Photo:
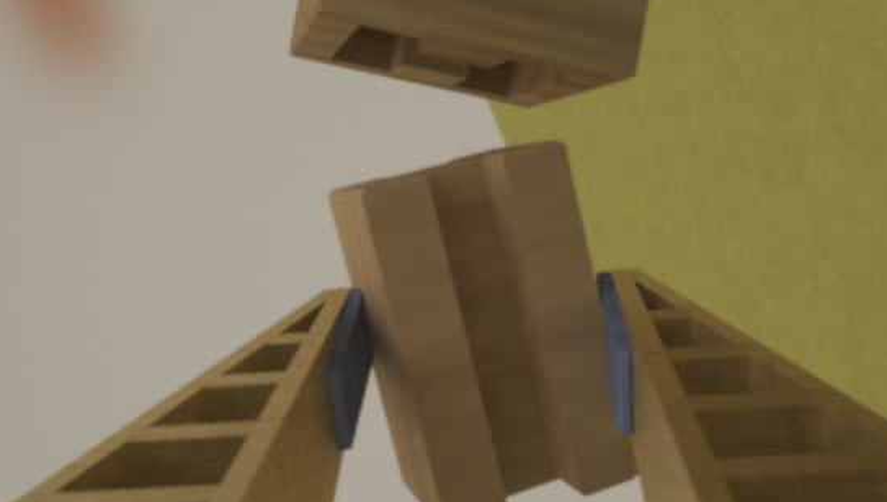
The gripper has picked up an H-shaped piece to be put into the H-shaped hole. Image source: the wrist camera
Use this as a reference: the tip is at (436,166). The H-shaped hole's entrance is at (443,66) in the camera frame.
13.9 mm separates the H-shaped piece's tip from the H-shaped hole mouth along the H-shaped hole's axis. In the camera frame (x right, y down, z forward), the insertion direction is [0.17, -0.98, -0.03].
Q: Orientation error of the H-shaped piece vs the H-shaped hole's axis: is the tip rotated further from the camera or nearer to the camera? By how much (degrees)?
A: 6° nearer

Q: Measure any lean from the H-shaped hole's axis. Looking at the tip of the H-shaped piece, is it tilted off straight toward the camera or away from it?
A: Toward
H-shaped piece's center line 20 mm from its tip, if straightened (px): (412,302)

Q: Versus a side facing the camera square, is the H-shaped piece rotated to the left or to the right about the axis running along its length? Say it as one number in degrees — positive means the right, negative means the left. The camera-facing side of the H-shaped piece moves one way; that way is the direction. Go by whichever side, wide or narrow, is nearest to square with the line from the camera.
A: 15
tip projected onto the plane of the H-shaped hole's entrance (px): (453,70)

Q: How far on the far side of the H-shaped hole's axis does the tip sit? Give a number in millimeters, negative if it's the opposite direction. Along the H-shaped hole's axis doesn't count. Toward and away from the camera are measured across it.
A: 2.1

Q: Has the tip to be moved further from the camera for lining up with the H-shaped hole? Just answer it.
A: no

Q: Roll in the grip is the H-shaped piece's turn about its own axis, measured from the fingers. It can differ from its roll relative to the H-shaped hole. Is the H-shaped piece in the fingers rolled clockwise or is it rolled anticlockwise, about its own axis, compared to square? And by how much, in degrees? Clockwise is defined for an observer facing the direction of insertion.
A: 20° clockwise

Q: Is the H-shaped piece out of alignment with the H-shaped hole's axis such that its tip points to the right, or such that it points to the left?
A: left

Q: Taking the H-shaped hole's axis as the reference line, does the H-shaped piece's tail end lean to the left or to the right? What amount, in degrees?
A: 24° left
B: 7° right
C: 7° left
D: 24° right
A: D

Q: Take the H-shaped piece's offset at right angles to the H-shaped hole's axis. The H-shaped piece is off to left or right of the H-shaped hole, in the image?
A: Right

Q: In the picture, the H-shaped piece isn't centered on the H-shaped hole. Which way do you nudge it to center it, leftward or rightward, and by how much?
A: Leftward, 1.4 mm
